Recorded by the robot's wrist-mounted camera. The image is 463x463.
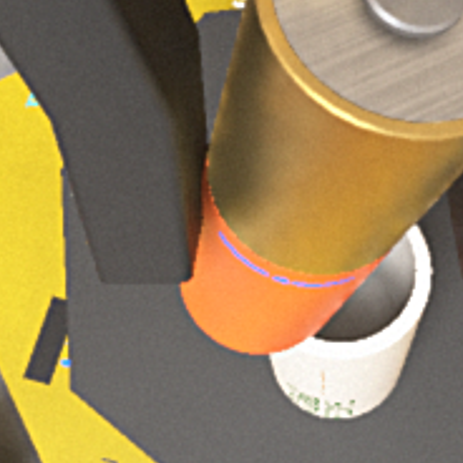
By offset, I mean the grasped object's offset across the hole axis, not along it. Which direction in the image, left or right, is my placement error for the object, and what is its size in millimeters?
Left, 11.1 mm
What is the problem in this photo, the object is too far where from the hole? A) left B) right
A
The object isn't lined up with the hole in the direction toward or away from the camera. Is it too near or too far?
Too near
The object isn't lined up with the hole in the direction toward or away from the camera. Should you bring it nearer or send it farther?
Farther
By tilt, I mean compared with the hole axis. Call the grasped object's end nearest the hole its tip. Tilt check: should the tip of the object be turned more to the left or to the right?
right
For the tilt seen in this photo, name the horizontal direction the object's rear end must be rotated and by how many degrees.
Left, 11.9°
